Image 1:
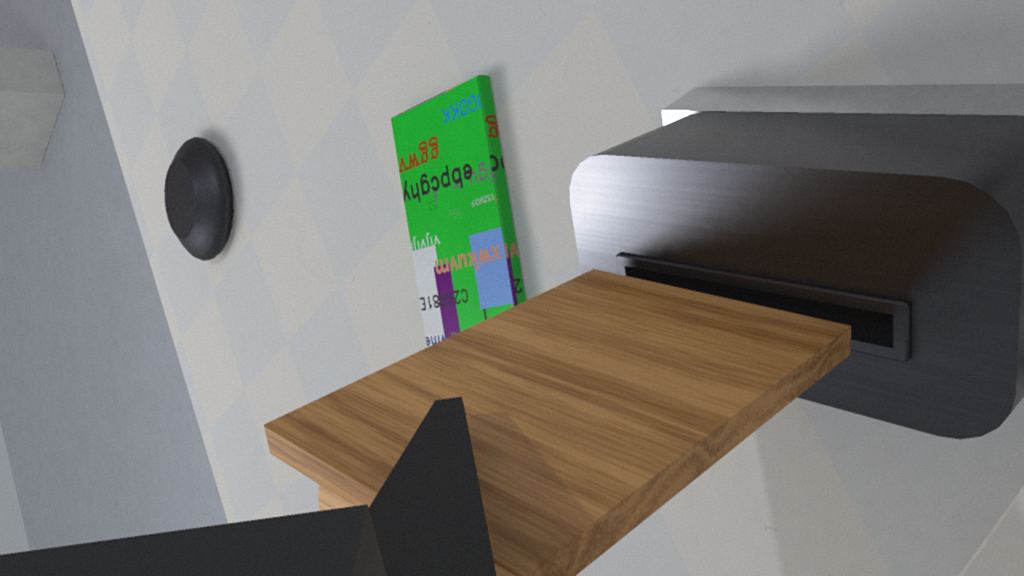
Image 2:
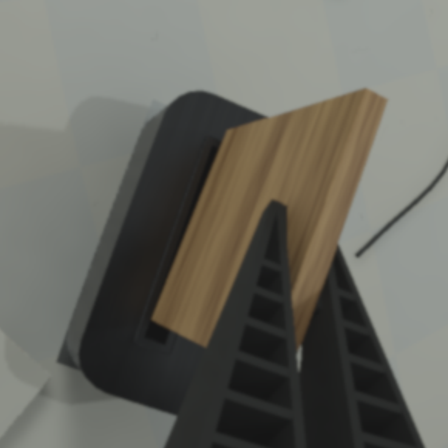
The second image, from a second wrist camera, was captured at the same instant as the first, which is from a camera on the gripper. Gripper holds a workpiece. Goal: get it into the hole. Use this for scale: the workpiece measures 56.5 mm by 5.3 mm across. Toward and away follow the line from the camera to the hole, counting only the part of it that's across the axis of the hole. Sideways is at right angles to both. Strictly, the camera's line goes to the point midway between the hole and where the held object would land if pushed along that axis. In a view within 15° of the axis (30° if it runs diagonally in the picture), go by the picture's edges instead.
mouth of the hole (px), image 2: [188, 244]
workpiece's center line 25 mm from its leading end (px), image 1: [627, 354]
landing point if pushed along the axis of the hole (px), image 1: [720, 298]
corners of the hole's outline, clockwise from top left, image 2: [212, 145], [232, 153], [165, 345], [143, 337]
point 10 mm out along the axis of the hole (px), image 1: [712, 323]

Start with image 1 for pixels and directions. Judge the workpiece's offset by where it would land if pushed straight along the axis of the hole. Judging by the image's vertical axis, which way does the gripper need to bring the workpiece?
Down

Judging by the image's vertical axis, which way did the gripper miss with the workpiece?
Up

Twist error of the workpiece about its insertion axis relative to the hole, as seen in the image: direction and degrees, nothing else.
clockwise 2.0°

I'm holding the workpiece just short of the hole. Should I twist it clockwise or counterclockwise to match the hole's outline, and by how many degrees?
Counterclockwise, 2.0 degrees.
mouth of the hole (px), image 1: [742, 302]

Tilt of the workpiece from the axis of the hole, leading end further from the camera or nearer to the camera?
further

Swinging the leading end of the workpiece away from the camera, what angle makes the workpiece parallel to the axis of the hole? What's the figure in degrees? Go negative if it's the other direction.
-3.2
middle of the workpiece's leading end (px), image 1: [707, 306]
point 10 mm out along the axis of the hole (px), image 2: [197, 244]

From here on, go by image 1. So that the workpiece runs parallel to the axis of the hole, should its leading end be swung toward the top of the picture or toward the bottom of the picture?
up

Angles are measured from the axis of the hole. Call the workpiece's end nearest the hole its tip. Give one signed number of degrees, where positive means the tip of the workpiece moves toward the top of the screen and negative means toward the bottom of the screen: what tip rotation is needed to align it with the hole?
1.9
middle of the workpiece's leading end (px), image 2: [198, 227]
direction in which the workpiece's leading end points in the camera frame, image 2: [-0.41, 0.17, 0.90]
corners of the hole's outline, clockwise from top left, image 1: [624, 265], [893, 314], [893, 348], [627, 292]
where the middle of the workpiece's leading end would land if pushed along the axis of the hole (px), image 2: [194, 227]

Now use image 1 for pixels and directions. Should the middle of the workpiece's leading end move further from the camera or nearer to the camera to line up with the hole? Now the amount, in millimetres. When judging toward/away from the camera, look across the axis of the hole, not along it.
nearer, 3.9 mm

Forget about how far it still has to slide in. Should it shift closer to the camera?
Yes
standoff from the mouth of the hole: 4.3 mm
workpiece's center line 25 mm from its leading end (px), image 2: [228, 228]

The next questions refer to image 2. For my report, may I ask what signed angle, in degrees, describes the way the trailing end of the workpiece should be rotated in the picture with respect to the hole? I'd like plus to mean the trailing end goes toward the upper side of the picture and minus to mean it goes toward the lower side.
+2.4°

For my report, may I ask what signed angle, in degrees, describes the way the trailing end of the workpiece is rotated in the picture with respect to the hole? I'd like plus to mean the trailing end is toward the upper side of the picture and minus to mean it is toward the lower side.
-2.4°
